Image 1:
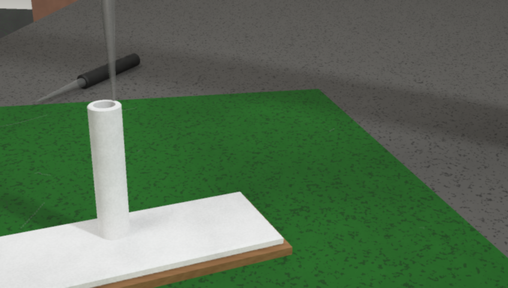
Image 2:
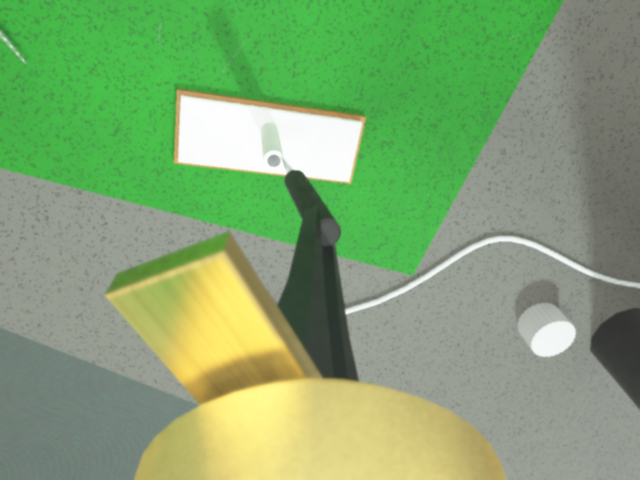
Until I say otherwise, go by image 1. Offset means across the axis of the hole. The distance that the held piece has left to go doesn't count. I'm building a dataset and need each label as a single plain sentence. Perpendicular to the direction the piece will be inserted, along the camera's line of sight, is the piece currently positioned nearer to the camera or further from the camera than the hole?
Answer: It is positioned further from the camera.

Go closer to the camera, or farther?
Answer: Closer.

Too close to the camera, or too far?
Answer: Too far.

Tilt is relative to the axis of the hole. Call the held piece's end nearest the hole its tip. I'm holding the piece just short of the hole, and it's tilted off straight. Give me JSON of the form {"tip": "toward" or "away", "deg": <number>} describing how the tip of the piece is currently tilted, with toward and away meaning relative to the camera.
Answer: {"tip": "toward", "deg": 9}

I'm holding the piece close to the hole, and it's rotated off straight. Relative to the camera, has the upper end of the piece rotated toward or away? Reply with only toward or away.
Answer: away

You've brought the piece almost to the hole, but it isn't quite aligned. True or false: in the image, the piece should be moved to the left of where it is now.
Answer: True

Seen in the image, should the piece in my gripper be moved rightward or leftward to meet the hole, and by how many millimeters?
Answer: Leftward, 3.4 mm

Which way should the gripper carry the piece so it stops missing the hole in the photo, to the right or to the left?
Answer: It should carry it to the left.
